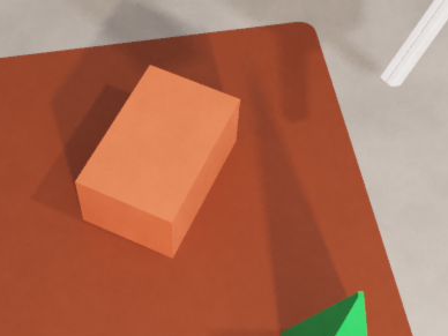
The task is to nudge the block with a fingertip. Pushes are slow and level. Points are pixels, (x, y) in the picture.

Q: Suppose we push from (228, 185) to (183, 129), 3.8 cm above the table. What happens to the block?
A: It slides, and turns counterclockwise by about 25° (seen from above).
